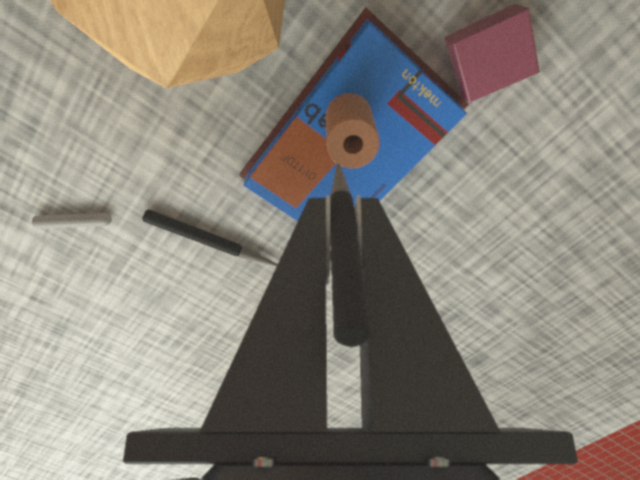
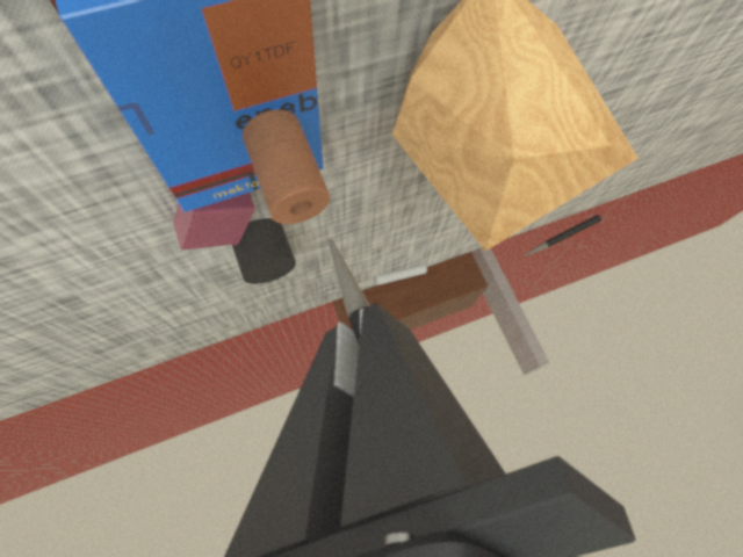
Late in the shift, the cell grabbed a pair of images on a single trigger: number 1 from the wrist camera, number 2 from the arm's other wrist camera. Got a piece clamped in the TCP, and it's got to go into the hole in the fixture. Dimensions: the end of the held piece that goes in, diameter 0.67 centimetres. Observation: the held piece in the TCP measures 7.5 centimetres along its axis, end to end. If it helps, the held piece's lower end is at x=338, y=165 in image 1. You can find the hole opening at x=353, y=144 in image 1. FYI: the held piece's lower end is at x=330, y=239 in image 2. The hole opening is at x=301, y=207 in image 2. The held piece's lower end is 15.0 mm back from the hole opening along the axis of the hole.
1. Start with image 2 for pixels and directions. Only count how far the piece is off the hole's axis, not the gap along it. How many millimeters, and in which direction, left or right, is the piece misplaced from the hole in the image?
4.4 mm, right

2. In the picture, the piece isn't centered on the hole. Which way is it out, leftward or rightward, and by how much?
Rightward, 4.4 mm

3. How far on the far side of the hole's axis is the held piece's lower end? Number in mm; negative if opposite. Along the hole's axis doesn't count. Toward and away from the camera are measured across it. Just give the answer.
-3.9

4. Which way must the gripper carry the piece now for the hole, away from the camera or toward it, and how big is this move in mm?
Away from the camera, 3.9 mm.

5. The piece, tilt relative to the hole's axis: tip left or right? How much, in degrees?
0.0°
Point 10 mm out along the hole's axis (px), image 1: x=355, y=156
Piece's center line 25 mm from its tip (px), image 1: x=341, y=203
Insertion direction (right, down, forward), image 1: [0.00, -0.57, 0.82]
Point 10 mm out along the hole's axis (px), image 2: x=312, y=235
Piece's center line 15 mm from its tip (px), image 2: x=348, y=285
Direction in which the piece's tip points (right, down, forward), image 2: [-0.37, -0.87, 0.31]
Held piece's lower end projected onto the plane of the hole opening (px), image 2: x=312, y=196
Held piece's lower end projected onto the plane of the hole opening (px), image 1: x=336, y=147
